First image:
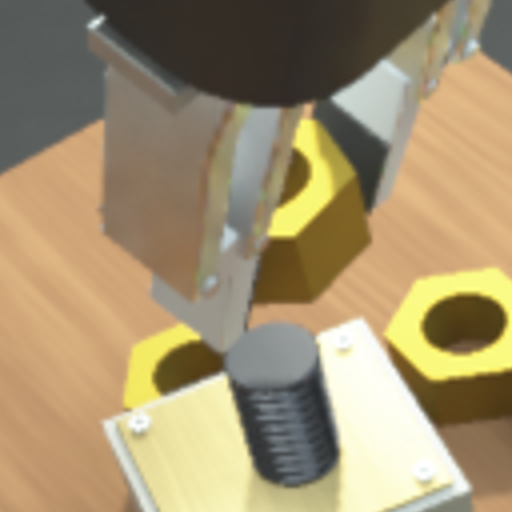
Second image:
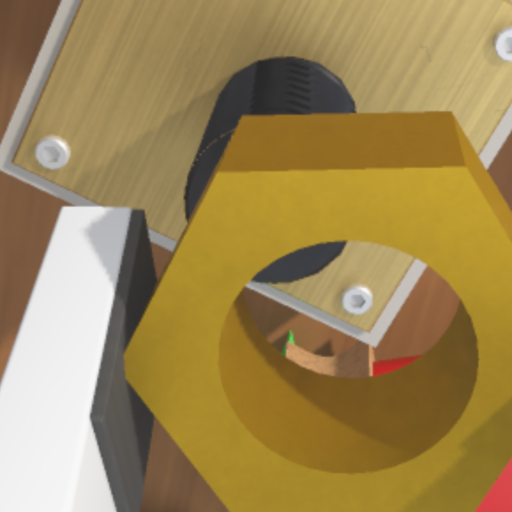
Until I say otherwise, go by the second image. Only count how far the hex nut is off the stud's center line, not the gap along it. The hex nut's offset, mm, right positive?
11 mm

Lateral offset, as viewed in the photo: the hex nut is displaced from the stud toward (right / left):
Right

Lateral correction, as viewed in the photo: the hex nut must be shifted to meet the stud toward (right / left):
Left

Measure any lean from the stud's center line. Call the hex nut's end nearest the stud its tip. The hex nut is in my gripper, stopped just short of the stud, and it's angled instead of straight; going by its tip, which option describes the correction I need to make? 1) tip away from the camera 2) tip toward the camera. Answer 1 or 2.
2

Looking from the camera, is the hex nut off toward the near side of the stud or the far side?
Near side
